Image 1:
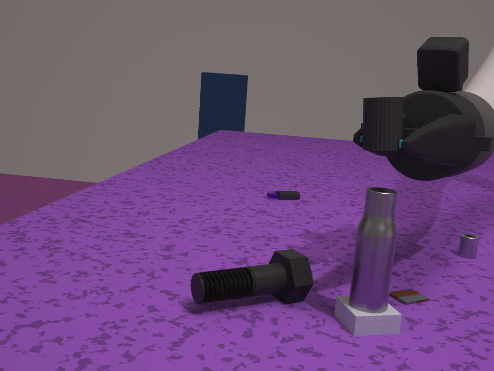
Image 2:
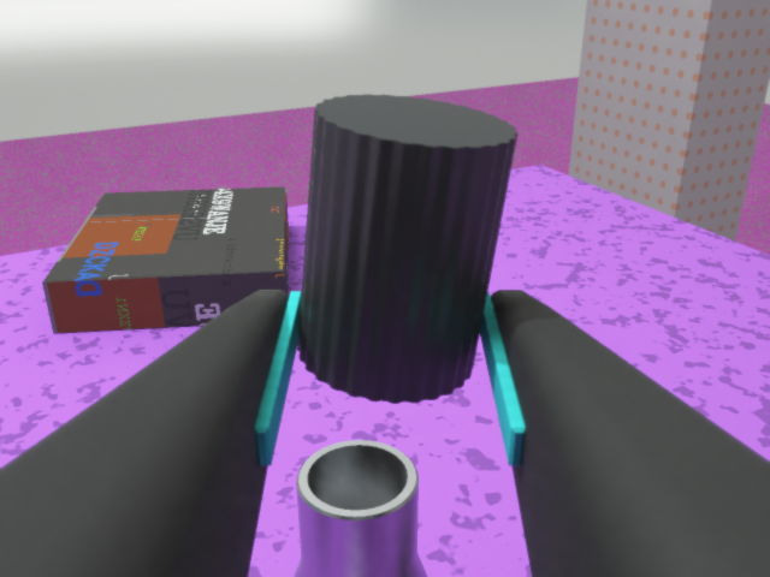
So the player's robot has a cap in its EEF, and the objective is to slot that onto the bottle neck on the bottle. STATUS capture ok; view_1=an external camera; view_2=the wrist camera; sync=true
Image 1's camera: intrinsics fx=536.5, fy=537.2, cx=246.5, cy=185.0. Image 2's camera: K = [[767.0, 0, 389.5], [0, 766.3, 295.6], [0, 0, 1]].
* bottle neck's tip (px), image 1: (381, 190)
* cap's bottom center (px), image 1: (382, 149)
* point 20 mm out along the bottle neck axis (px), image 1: (385, 156)
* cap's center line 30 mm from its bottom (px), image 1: (382, 98)
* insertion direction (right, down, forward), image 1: [-0.07, 0.98, 0.19]
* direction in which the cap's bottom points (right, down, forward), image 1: [0.02, 0.99, 0.12]
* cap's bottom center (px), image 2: (385, 353)
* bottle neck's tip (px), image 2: (357, 475)
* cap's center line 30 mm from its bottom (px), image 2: (416, 122)
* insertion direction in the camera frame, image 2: [0.00, 0.90, 0.44]
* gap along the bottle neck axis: 23.3 mm
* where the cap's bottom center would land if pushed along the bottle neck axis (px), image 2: (386, 495)
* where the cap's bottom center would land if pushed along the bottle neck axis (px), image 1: (377, 188)
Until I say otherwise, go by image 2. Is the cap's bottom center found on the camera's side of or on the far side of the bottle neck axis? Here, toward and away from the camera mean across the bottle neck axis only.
camera's side
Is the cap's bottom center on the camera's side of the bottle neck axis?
yes
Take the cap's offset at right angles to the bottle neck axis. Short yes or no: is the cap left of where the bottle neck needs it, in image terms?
No
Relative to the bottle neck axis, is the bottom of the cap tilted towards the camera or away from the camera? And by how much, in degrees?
0°
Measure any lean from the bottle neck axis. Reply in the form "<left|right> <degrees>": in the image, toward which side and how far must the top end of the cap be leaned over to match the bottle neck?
left 7
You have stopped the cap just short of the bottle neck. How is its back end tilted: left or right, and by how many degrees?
Right, 7°
